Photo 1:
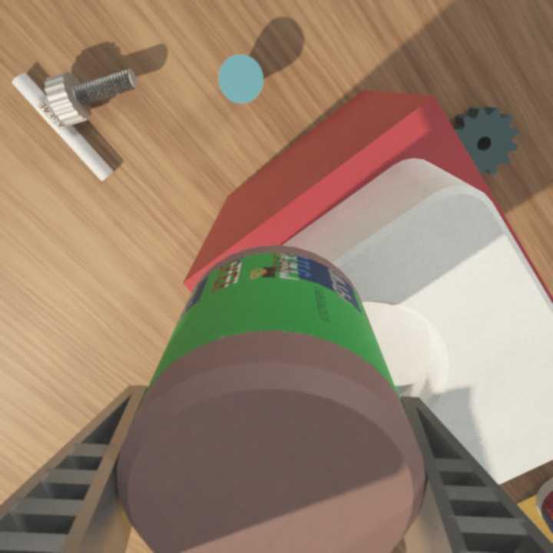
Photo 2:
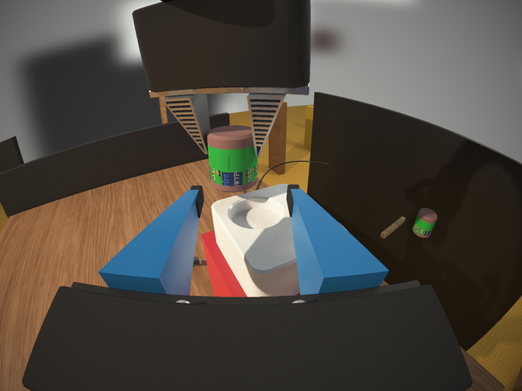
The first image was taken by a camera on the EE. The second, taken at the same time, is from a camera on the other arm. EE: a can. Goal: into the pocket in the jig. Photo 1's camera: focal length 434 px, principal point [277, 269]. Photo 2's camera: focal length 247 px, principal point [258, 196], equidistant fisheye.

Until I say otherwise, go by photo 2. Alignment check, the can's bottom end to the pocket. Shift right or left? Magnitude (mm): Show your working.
Leading end at [234, 182], pocket at [256, 211]
Gap along the axis ≈ 11.6 mm
Pushed straight in, it lands at [235, 194]
Its miss has a component of 20.3 px left
Scale that way ≈ 1.25 px/mm
Offset = 20.3 / 1.25 = 16.2 mm
Final answer: right, 16.2 mm
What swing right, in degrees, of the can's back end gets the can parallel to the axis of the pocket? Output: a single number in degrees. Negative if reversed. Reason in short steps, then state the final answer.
Leading end at [234, 182]
30 mm back along its center line: [232, 147]
If it were straight, that would be at [232, 148]
The difference has a component of 0.7 px right
At about 1.3 px/mm, that's 0.7 / 1.3 = 0.5 mm
Its back end leans asin(0.5 / 30) = 1° that way, so its leading end points left
Final answer: -1
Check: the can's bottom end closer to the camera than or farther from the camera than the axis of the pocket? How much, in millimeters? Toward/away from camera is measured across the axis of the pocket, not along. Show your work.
Photo 2: leading end at [234, 182], pocket at [256, 211]
Photo 1: leading end at [274, 326], pocket at [362, 375]
Let g be the gap along the axis, d the offset away from photo 2's camera, and s the offset to the right in photo 2
s ≈ -16.2 mm
In photo 2 it looks 23.7 mm out along the axis: 0.82 g + 0.57 d + 0.03 s = 23.7
In photo 1 it looks -13.7 mm out along the axis: 0.62 g - 0.79 d + 0.02 s = -13.7
Solving: g = 11.5 mm, d = 25.9 mm
Final answer: farther, 25.9 mm
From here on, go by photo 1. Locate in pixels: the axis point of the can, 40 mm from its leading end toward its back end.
[270, 480]
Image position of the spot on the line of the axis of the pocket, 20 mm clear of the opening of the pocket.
[377, 432]
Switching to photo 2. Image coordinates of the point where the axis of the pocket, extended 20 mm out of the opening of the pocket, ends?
[255, 187]
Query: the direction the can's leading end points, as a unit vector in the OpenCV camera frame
[0.00, 0.87, 0.50]
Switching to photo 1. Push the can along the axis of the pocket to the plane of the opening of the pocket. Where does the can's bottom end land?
[275, 301]
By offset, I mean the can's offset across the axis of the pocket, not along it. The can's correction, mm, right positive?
18.8 mm
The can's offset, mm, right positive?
-18.8 mm
